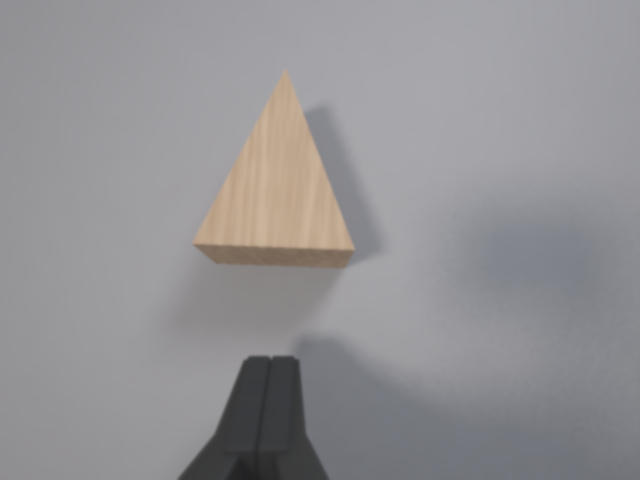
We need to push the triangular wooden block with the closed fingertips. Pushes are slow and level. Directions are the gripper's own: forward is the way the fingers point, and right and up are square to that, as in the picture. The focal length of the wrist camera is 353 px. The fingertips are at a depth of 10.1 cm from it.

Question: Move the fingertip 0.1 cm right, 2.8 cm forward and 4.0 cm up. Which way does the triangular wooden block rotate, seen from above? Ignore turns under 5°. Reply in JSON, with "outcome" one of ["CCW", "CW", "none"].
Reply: {"outcome": "none"}

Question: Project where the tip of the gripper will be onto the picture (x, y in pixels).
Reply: [280, 228]

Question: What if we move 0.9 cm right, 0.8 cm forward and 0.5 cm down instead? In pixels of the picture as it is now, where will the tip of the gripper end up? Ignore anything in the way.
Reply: [303, 385]

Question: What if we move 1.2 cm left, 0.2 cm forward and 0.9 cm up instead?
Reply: [230, 362]

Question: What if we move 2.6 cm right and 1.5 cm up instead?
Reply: [366, 347]
